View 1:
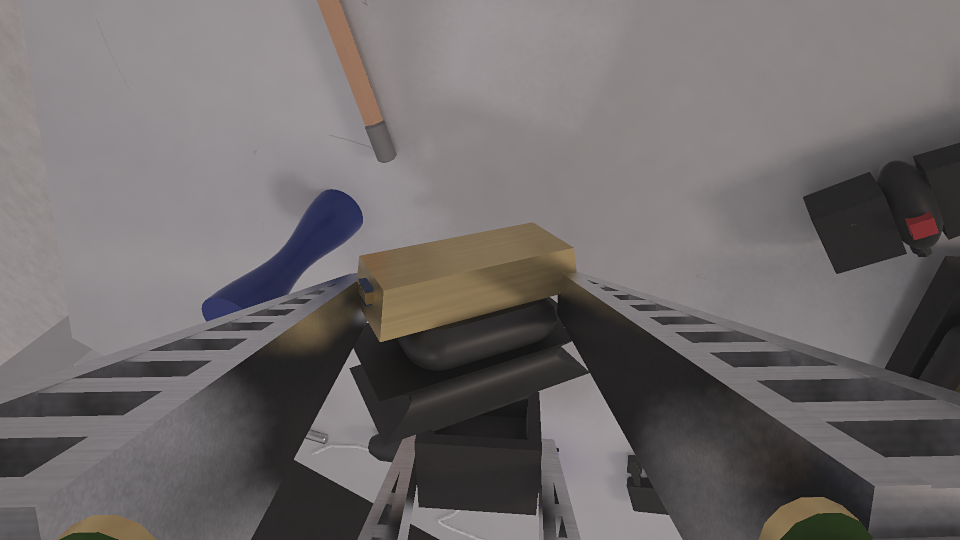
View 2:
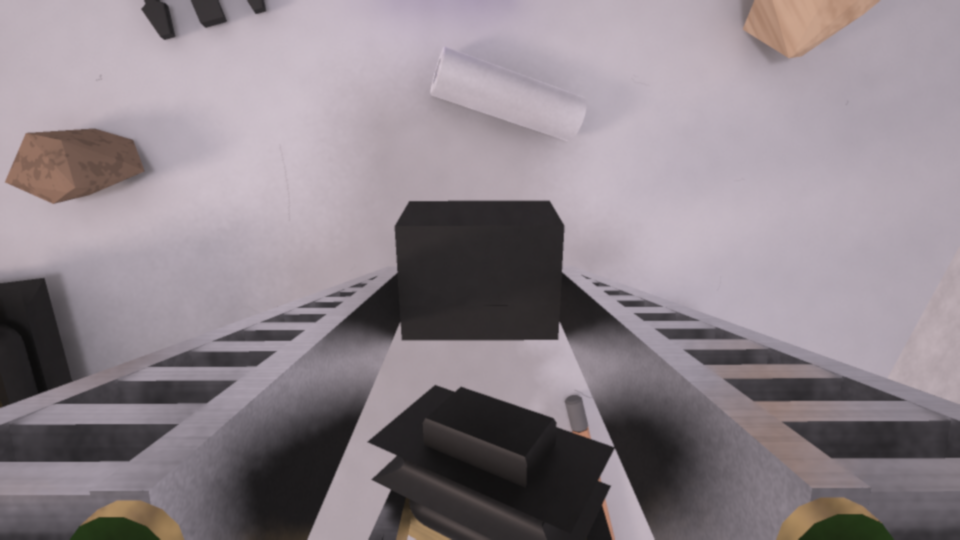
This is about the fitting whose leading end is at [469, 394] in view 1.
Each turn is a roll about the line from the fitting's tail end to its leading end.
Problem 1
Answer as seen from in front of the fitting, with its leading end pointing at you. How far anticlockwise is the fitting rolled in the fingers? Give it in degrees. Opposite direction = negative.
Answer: -25
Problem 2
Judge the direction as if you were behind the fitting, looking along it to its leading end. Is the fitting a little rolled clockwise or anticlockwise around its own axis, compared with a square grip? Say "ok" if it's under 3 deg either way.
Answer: Anticlockwise
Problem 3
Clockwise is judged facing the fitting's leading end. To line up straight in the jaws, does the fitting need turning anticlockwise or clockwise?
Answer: Anticlockwise
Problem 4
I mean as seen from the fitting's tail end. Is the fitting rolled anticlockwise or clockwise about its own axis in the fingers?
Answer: Anticlockwise
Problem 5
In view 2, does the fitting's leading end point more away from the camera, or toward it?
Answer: Toward
